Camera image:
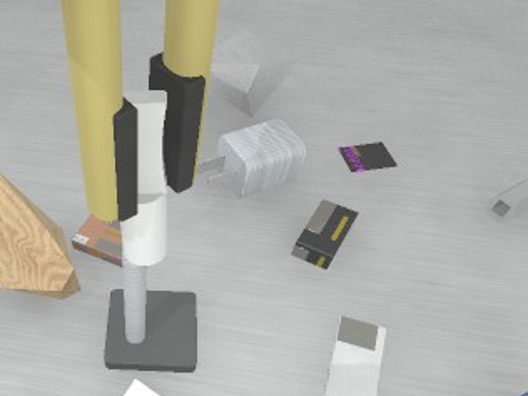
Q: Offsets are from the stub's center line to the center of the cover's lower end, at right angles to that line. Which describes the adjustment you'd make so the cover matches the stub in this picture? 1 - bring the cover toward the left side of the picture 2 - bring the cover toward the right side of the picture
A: 1
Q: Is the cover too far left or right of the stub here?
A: right
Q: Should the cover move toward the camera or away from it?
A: away
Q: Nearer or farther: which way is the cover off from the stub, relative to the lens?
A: Nearer
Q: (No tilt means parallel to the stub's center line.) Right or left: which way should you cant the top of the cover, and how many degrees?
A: Right, 3 degrees
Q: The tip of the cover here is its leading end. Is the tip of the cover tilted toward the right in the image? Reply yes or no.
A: yes
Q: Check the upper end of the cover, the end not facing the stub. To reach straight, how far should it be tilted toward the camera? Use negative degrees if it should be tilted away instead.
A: 4°
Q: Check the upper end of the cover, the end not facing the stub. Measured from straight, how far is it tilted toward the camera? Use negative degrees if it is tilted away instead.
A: -4°
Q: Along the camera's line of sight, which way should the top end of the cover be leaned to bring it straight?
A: Toward the camera
